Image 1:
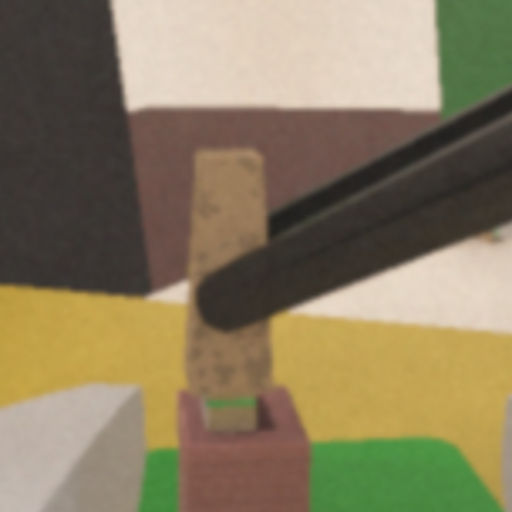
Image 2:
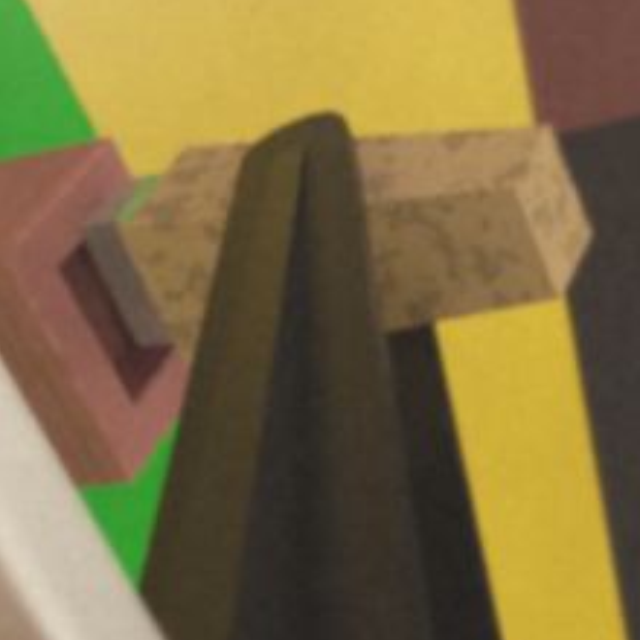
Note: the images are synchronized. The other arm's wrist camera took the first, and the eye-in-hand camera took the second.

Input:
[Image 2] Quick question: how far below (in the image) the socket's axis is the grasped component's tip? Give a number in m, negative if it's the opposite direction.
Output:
-0.0041

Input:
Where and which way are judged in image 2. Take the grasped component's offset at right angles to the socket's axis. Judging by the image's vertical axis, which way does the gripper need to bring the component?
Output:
Down

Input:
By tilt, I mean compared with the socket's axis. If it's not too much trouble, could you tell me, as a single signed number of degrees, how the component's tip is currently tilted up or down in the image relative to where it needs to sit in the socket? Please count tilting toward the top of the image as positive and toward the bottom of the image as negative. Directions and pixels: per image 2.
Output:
+2.3°

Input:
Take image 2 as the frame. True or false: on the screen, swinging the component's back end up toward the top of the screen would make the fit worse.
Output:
False

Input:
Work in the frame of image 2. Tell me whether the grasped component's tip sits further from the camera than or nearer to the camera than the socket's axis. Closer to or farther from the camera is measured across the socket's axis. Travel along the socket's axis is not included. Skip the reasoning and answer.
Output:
further

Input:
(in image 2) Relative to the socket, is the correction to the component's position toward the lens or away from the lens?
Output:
Toward the lens
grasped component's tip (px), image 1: (227, 418)
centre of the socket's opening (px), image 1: (240, 413)
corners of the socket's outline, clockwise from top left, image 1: (207, 398), (263, 395), (276, 430), (216, 433)
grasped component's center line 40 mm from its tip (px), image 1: (228, 196)
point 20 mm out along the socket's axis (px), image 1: (242, 308)
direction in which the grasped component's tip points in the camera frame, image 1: [-0.03, 0.97, 0.22]
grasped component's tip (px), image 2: (127, 262)
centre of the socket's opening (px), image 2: (124, 305)
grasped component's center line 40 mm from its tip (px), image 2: (480, 220)
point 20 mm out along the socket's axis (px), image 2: (287, 279)
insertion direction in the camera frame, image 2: [-0.82, 0.20, 0.53]
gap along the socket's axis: 0.0005 m
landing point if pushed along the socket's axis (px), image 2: (123, 263)
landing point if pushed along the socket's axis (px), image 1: (227, 420)
